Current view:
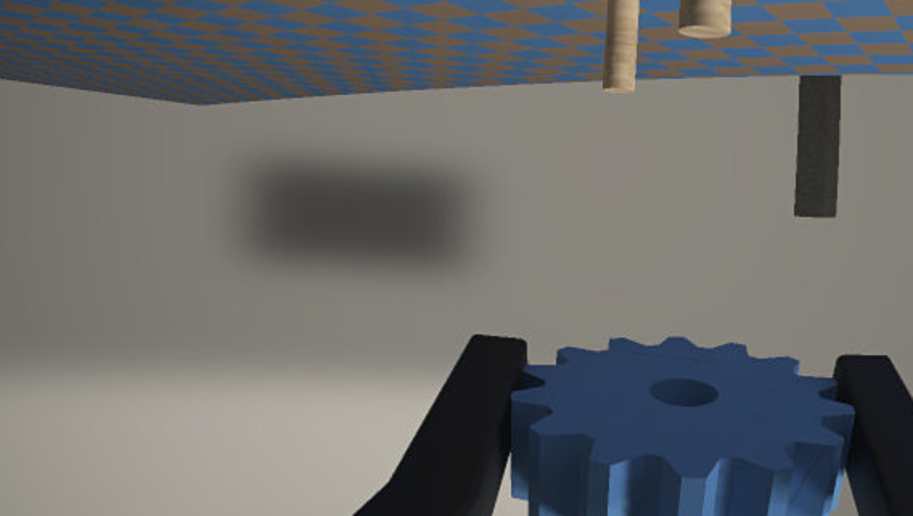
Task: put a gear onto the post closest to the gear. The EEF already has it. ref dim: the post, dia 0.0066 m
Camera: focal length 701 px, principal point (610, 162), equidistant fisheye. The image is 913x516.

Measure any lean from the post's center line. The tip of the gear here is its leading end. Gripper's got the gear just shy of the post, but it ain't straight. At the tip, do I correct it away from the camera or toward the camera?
Away
